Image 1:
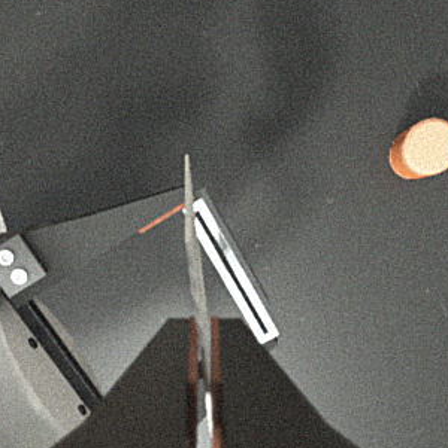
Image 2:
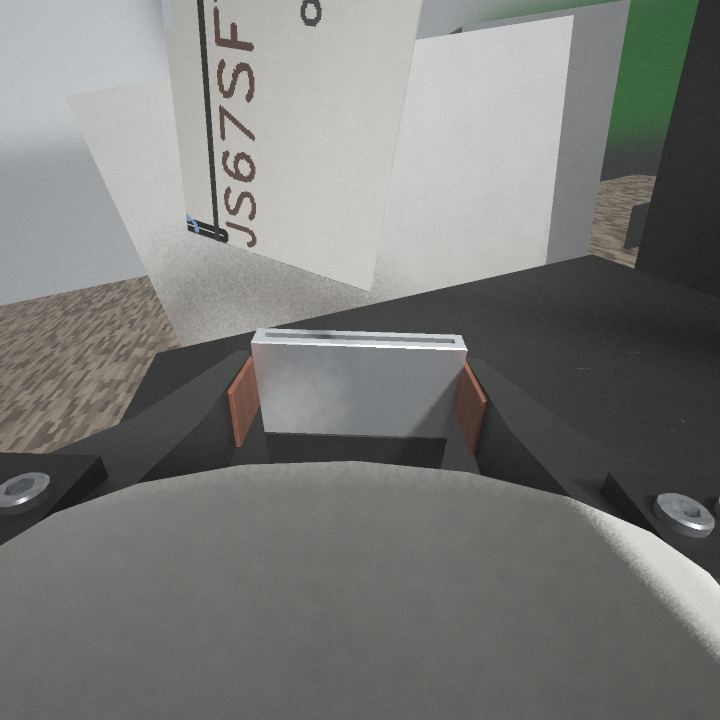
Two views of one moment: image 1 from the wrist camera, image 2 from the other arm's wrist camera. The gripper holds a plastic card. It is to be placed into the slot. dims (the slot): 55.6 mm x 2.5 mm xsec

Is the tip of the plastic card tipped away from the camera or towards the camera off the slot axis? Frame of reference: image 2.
Away

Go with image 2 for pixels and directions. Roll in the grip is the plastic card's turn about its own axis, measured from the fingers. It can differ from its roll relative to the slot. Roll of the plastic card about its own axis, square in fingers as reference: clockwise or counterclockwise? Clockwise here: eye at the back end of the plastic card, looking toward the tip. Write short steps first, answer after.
Across its tip, its midline runs from (193, 232) to (364, 290)
Square in the fingers, that would run from (201, 230) to (358, 293)
So it's rolled about 6° counterclockwise
Answer: Counterclockwise

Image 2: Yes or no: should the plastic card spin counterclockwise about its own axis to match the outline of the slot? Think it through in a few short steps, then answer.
Across its tip, its midline runs from (193, 232) to (364, 290)
Matched to the slot, that would run from (168, 243) to (373, 274)
So it's rolled about 24° clockwise
Answer: Yes

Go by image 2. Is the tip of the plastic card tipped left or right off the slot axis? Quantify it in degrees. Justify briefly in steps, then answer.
Tip at (272, 259)
30 mm back along its center line: (274, 119)
If it were straight, that would be at (257, 117)
The difference has a component of 17.1 px right
At about 4.95 px/mm, that's 17.1 / 4.95 = 3.5 mm
Its back end leans asin(3.5 / 30) = 7° that way, so its tip points left
Answer: 7 degrees left
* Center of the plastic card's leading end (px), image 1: (197, 239)
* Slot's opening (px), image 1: (232, 274)
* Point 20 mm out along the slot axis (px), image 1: (234, 289)
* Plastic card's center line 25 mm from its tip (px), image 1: (198, 265)
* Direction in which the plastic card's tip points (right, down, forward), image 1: [-0.01, -0.48, 0.88]
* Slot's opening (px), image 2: (359, 337)
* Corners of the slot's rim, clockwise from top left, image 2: (264, 332), (454, 338), (455, 343), (262, 336)
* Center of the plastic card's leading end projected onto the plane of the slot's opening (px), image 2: (281, 338)
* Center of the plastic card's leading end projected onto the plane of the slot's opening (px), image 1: (198, 226)

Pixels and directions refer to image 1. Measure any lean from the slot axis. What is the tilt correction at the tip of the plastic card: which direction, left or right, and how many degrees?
Right, 3°

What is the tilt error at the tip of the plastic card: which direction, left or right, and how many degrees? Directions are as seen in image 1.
Left, 3°
